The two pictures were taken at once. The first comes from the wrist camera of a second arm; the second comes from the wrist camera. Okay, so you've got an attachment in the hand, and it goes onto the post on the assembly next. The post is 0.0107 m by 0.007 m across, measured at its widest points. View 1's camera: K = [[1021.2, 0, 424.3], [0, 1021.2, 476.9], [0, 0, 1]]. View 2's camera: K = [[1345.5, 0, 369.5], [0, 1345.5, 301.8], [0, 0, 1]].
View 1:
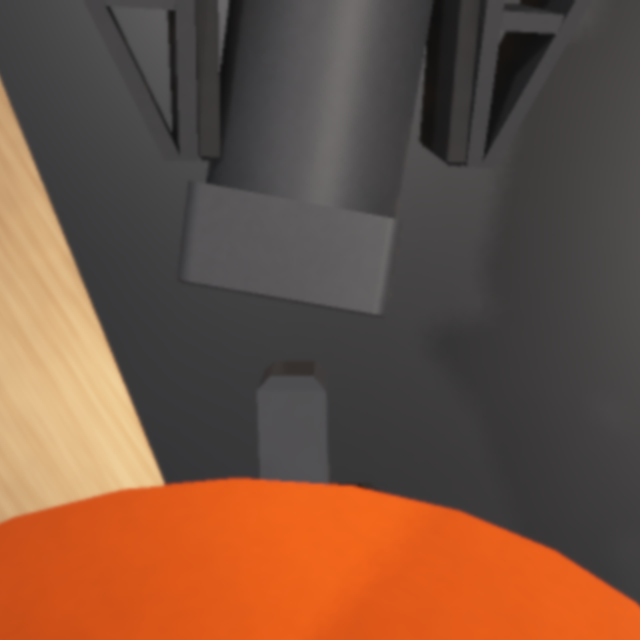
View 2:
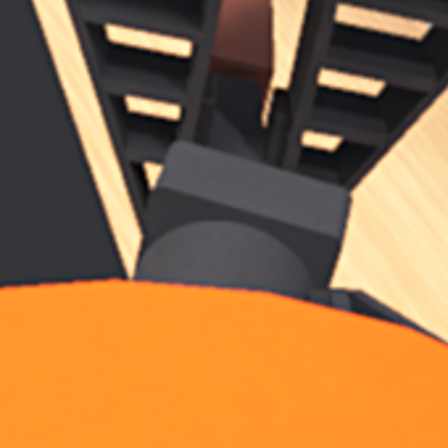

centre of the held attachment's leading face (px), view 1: (289, 292)
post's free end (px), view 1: (293, 368)
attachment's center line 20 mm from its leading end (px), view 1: (321, 72)
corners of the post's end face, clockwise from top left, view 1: (274, 361), (315, 360), (313, 376), (269, 376)
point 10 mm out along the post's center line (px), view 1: (291, 274)
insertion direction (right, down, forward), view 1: [-0.01, 0.95, 0.30]
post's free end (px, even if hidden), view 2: (224, 281)
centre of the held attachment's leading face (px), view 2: (241, 252)
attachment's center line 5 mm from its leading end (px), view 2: (231, 281)
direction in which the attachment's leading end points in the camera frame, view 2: [0.10, -0.60, 0.79]
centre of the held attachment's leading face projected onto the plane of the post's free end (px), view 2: (241, 201)
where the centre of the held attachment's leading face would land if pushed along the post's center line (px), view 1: (291, 389)

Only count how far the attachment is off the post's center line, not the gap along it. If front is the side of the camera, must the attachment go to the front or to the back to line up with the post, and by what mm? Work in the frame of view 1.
To the back, 10.5 mm.

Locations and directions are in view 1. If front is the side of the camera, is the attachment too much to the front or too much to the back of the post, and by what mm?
Too much to the front, 10.5 mm.

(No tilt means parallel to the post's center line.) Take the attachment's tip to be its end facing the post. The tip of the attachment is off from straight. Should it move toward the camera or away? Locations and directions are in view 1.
away

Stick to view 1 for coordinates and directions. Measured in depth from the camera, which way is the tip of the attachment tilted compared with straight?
Toward the camera

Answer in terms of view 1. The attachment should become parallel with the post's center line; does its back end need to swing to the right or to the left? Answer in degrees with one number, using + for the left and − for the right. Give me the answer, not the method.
10

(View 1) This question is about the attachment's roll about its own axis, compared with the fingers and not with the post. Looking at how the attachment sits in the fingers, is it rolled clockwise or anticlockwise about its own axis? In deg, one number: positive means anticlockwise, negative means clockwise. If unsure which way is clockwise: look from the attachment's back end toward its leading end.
-13

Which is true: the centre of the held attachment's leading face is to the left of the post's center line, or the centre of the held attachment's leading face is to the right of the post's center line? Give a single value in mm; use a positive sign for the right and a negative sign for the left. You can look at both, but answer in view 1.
-0.2
